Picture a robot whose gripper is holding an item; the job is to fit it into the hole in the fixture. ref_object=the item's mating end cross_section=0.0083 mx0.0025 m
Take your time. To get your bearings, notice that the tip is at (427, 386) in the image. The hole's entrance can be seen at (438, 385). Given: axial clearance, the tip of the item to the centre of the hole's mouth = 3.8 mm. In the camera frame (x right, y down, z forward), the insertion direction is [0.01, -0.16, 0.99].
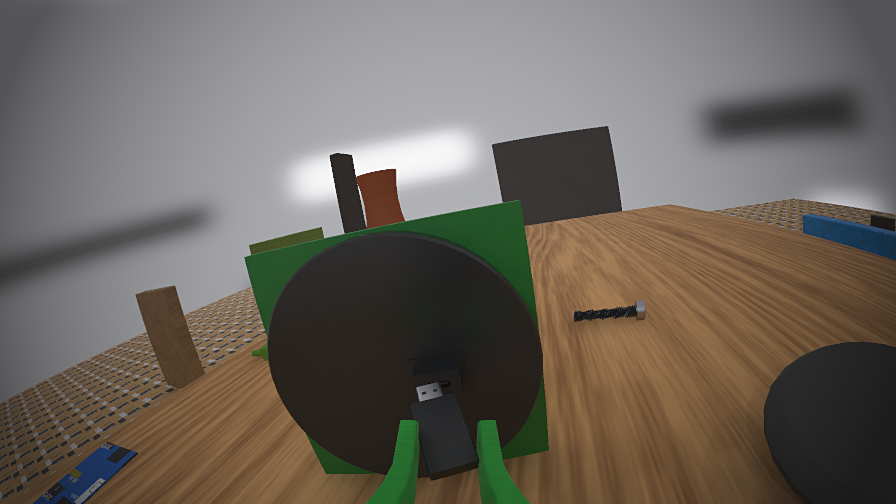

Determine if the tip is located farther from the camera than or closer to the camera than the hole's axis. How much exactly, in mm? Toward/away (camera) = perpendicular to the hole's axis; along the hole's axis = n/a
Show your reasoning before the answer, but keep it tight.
Tip at (427, 386), hole at (438, 385)
Gap along the axis ≈ 3.8 mm
Pushed straight in, it lands at (428, 380)
Its miss has a component of 3.8 px closer to the camera
Scale that way ≈ 2.5 px/mm
Offset = 3.8 / 2.5 = 1.5 mm
Answer: closer, 1.5 mm
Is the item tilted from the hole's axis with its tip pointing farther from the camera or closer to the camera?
closer
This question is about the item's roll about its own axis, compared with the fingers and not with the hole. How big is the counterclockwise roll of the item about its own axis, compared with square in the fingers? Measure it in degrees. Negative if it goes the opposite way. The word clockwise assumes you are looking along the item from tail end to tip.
5
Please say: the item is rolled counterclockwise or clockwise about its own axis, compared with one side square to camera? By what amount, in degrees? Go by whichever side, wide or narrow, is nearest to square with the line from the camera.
clockwise, 3°
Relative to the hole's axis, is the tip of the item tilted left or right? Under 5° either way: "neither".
left
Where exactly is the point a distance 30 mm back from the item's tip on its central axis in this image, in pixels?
(453, 466)
